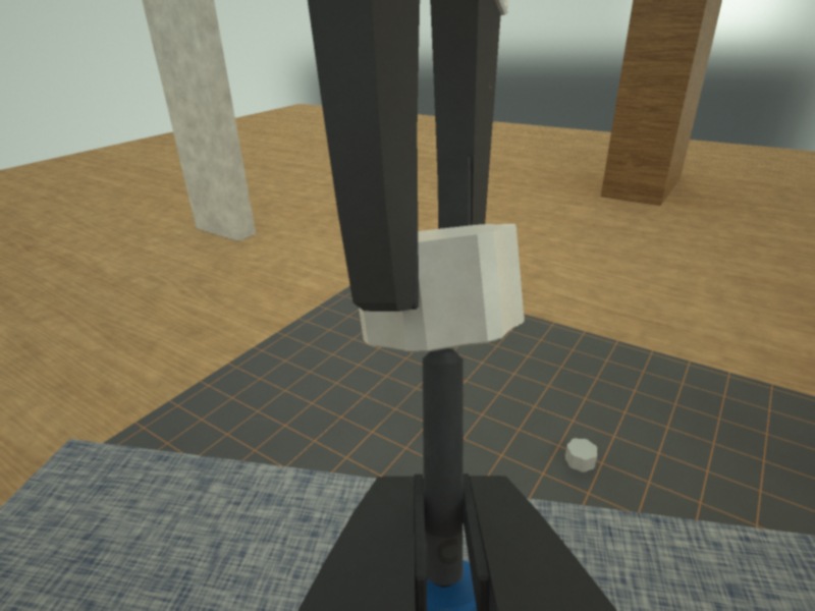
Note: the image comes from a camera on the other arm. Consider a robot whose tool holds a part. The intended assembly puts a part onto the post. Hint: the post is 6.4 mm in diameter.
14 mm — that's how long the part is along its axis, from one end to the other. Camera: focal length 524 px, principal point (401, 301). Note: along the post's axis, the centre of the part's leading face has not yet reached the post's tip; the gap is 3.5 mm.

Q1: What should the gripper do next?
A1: Swing the part's tail end 6 deg to the right and 4 deg further from the camera, pivoting on its leading end. Then guide it straight on.
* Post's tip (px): (442, 350)
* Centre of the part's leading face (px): (442, 328)
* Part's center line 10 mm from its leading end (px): (435, 263)
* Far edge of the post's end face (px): (442, 347)
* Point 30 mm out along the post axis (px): (441, 150)
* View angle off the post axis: 77 deg
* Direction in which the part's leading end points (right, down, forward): [0.13, 0.97, 0.18]
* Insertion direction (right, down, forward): [0.02, 0.99, 0.13]
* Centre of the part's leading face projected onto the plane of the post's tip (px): (442, 350)
